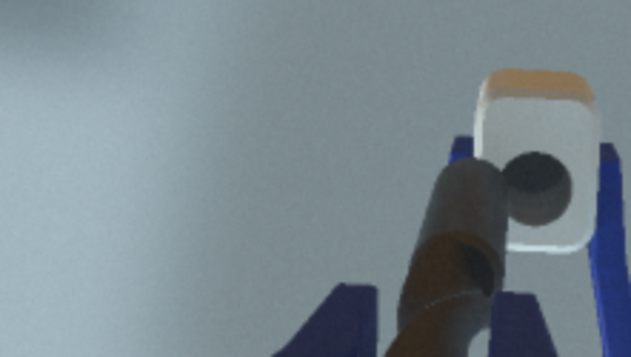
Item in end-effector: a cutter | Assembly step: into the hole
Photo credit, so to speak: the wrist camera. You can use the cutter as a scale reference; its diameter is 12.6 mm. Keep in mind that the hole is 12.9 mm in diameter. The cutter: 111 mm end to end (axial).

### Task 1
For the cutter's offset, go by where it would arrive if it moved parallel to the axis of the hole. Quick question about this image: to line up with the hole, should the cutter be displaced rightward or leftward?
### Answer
It should be displaced rightward.
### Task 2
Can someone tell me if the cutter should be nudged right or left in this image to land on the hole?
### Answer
It should be nudged right.
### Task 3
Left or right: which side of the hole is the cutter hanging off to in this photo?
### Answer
left
